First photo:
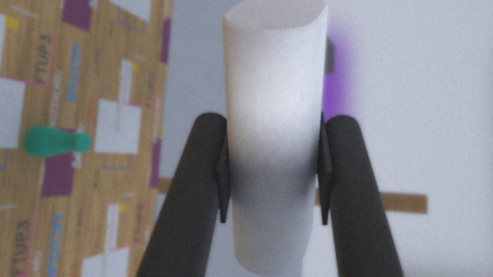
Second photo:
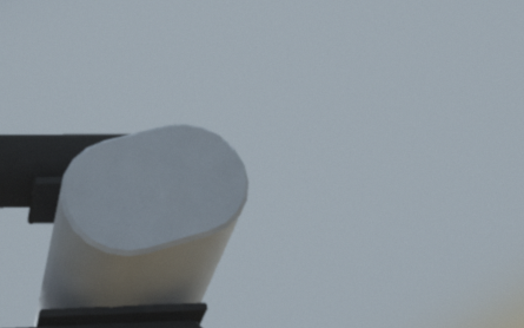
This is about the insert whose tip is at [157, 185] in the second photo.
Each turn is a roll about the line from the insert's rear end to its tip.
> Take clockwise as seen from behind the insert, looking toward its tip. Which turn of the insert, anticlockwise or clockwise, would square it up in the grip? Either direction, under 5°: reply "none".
Anticlockwise
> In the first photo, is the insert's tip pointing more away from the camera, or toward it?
Away
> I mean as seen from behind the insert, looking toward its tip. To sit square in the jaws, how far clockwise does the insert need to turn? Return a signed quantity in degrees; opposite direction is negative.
-15
